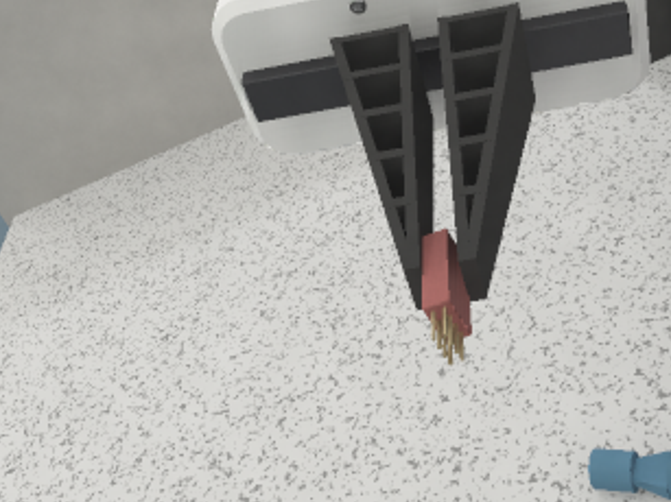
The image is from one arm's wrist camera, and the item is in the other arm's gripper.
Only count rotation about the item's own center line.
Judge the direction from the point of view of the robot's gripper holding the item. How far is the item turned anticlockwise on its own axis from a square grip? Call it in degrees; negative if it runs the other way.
-14
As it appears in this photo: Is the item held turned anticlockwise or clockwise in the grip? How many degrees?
anticlockwise, 14°
